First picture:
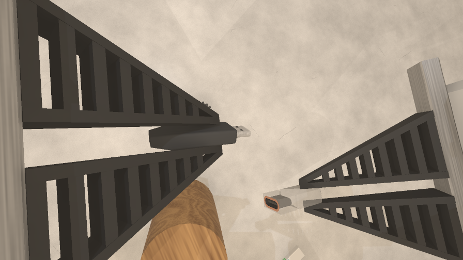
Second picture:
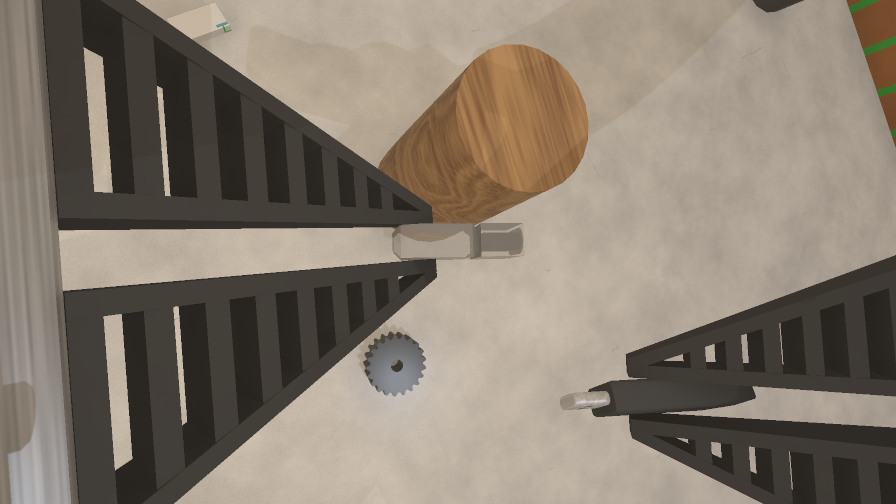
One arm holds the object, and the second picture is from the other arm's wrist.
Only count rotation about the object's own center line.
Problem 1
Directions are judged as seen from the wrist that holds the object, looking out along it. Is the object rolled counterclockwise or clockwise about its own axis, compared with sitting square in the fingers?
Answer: Clockwise
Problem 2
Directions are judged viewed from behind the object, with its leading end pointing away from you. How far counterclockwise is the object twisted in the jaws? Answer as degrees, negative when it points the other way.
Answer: -24
